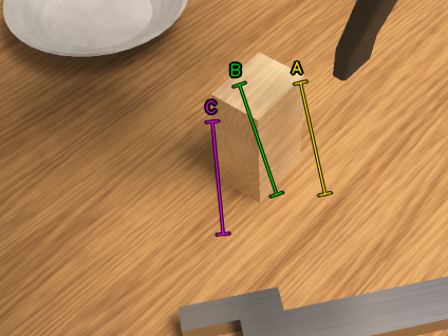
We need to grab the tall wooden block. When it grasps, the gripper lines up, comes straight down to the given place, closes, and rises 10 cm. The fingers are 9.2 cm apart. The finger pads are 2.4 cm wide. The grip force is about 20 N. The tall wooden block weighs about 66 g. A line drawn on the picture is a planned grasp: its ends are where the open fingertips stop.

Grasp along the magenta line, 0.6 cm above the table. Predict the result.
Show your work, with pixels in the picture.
Open fingertips: (212, 121) and (223, 234)
Way in: clear.
The fingers overlap it by 7.1 cm from their tips.
They meet a corner or a slope.
That's too steep for friction to hold.
Answer: It slips out as the fingers close.
